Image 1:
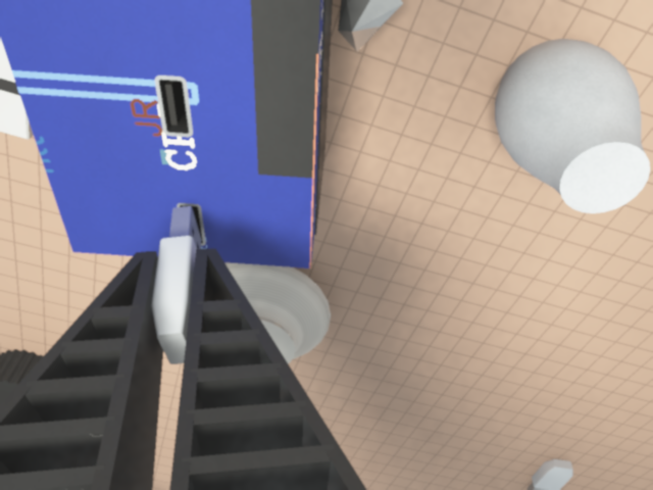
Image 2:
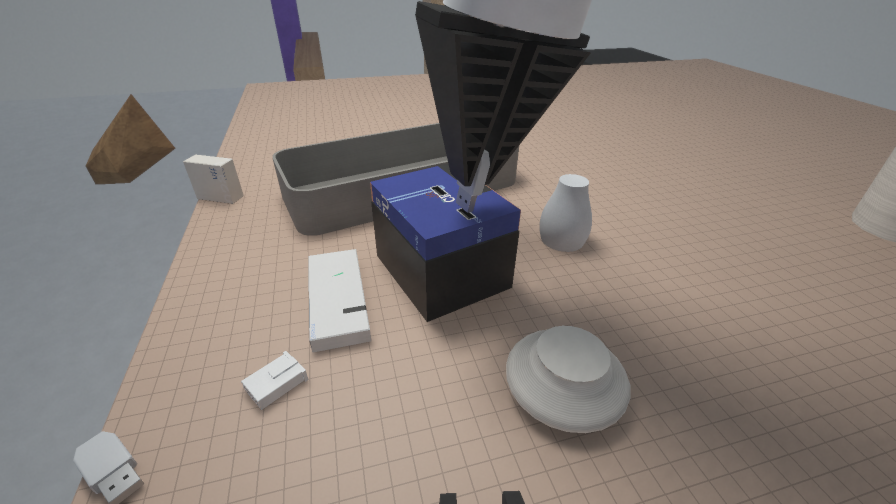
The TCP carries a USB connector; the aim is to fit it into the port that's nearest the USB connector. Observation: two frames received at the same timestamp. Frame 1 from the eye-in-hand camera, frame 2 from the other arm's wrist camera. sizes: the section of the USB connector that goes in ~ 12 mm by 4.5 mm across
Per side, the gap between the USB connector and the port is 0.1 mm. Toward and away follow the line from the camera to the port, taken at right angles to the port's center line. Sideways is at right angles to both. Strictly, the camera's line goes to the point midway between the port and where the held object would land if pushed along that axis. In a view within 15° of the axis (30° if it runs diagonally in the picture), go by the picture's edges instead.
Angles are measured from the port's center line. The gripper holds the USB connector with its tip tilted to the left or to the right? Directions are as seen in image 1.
The tip is tilted to the left.

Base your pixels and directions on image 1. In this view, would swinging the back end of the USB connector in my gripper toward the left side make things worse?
No

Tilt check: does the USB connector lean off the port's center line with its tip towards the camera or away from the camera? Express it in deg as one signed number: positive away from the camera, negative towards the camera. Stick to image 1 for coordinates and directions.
-1

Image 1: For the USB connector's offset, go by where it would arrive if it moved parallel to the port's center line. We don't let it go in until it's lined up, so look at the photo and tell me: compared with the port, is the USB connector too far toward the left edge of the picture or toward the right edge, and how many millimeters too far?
Toward the left edge, 1.0 mm

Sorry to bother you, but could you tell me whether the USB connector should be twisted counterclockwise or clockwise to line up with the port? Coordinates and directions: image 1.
Clockwise

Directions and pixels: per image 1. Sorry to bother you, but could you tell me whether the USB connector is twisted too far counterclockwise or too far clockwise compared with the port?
Counterclockwise

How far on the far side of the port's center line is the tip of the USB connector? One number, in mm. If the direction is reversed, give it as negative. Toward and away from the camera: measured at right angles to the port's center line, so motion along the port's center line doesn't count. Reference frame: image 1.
-2.4

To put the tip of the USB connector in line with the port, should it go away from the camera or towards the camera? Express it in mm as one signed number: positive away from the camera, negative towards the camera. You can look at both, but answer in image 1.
2.4

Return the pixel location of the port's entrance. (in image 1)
(191, 224)

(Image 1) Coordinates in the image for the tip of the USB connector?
(187, 224)

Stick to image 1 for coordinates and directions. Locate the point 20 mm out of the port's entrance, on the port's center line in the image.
(170, 279)

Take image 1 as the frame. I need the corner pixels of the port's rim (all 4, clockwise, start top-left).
(179, 205), (198, 206), (203, 243), (185, 242)

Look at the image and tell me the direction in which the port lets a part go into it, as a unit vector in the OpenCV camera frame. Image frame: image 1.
[0.05, -0.64, 0.77]

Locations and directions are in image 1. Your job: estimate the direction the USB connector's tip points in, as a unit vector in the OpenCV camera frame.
[-0.12, -0.71, 0.69]

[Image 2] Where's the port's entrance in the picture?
(466, 213)

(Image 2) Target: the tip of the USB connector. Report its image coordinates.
(464, 207)

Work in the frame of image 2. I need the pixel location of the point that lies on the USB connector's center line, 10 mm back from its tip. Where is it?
(468, 192)

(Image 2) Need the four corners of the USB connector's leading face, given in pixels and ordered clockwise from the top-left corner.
(455, 202), (461, 201), (473, 211), (467, 212)

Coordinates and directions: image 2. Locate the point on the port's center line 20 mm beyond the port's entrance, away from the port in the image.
(467, 182)

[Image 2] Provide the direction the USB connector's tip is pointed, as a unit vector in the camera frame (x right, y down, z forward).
[-0.20, 0.80, 0.57]

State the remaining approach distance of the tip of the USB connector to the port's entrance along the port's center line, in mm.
3.0 mm

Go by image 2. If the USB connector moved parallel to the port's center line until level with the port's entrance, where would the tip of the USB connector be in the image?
(463, 211)

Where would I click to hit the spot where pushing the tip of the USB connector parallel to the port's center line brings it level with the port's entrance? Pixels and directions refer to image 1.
(190, 216)
